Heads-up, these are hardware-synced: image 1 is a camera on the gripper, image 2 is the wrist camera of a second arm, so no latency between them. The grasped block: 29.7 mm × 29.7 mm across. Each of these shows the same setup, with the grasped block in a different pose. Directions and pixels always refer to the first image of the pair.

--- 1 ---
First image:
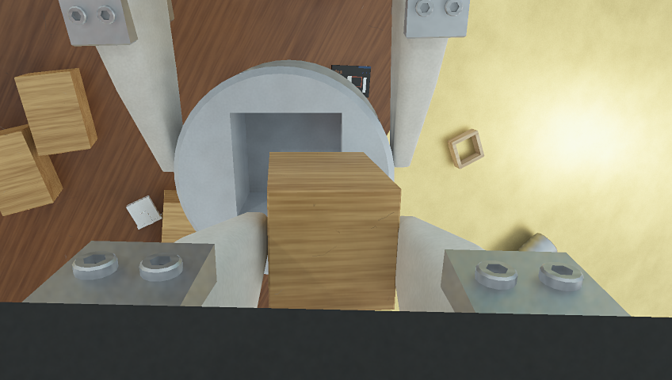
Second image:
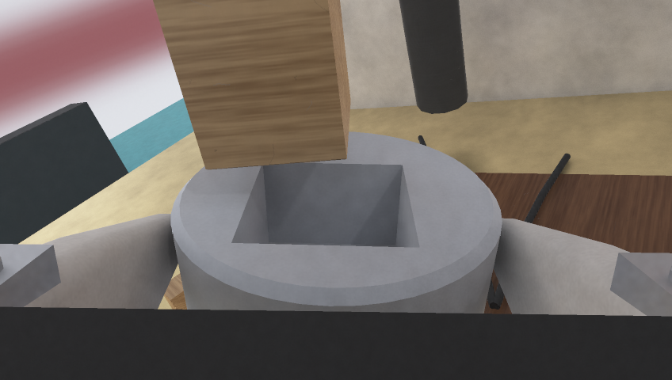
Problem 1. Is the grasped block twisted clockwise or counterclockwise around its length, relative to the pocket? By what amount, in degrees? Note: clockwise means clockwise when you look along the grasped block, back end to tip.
Clockwise, 1°
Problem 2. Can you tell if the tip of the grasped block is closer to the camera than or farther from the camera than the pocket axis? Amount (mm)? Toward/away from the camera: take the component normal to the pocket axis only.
Farther, 4 mm
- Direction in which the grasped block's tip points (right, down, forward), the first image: [-0.12, -0.25, 0.96]

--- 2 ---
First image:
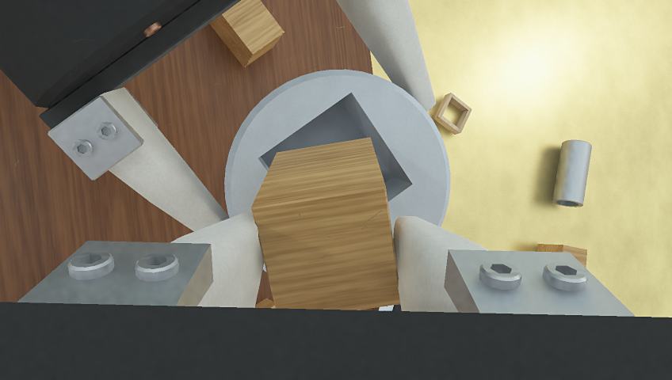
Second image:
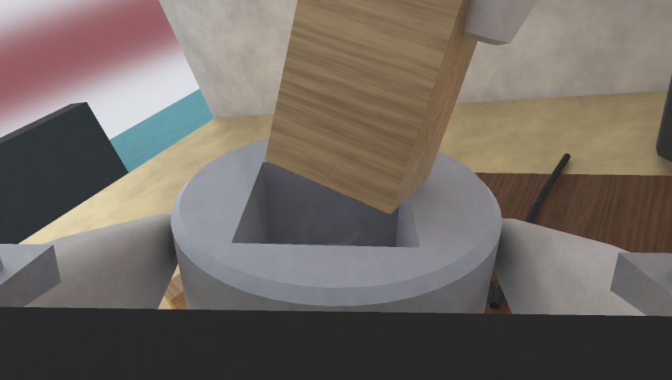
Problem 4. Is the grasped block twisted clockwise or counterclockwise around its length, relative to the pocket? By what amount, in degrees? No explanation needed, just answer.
Clockwise, 25°
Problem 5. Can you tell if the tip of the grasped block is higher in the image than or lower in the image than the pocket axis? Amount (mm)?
Lower, 5 mm
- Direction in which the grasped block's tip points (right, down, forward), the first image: [0.00, -0.33, 0.94]

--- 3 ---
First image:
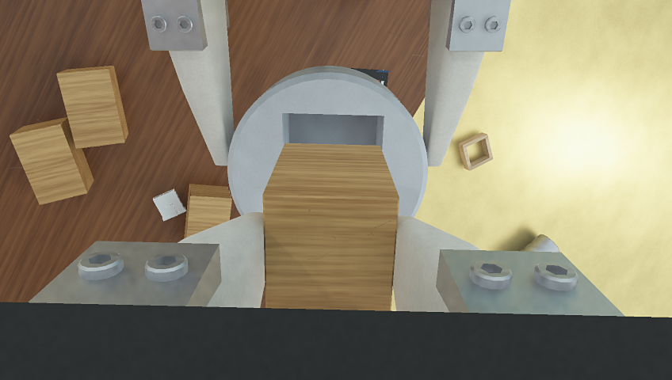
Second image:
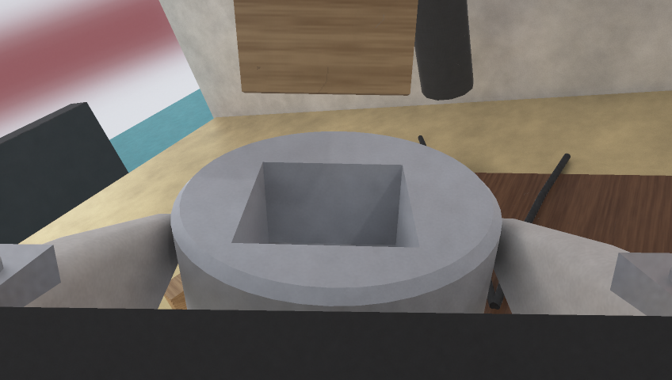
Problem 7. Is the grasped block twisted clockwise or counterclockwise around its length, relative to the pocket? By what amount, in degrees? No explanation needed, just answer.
0°
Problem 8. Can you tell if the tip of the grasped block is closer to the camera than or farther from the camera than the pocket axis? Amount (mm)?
0 mm
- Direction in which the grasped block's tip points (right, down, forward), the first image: [0.00, -0.33, 0.94]

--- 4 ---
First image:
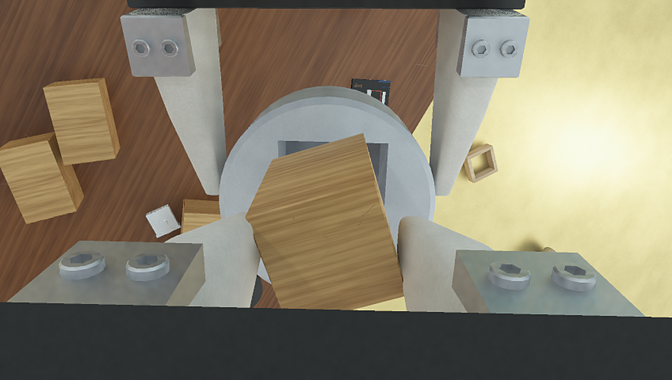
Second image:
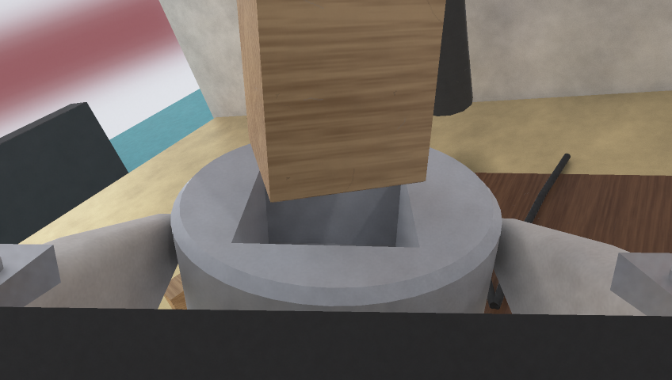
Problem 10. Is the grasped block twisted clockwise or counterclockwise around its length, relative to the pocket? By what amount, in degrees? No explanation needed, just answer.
Counterclockwise, 18°
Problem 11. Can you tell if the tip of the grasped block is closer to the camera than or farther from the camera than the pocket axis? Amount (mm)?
Closer, 6 mm
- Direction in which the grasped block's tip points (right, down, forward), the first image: [0.00, -0.33, 0.94]
